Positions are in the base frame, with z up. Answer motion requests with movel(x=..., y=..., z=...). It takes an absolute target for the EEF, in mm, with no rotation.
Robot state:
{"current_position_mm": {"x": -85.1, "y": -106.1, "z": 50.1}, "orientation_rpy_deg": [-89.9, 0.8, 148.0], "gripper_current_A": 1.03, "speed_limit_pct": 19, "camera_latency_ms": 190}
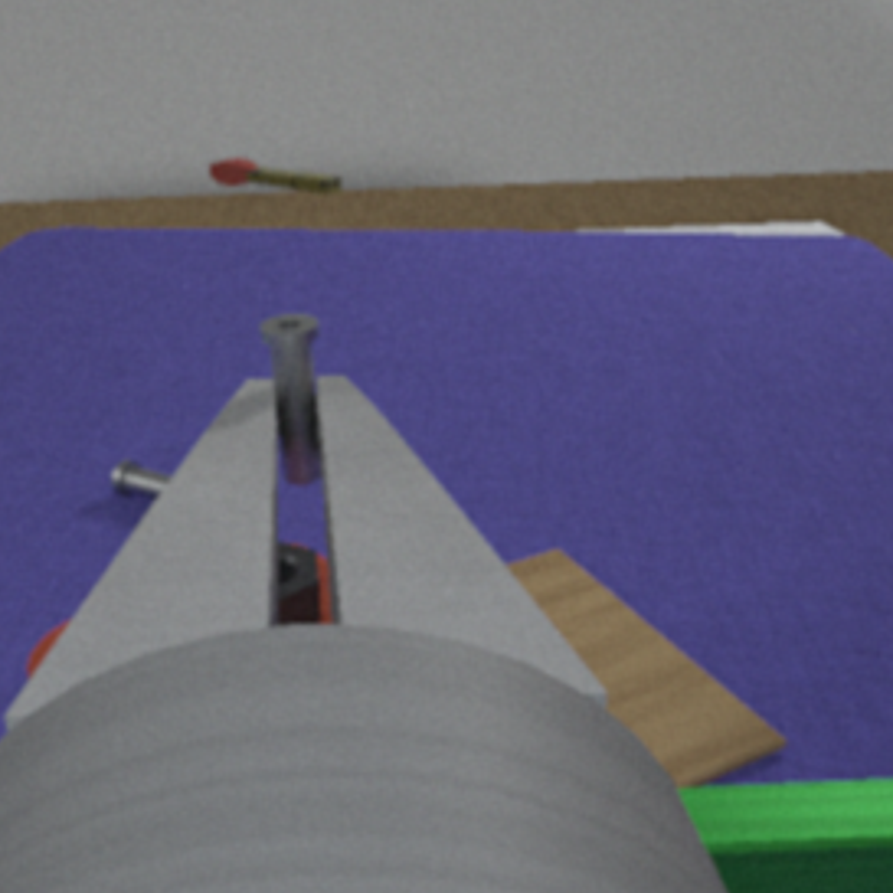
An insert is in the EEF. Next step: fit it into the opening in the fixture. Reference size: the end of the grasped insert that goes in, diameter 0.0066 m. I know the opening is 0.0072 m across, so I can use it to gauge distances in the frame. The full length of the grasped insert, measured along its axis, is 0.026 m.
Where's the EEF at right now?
{"x": -85.1, "y": -106.1, "z": 50.1}

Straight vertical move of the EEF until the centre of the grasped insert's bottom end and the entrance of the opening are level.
movel(x=-85.1, y=-106.1, z=36.3)
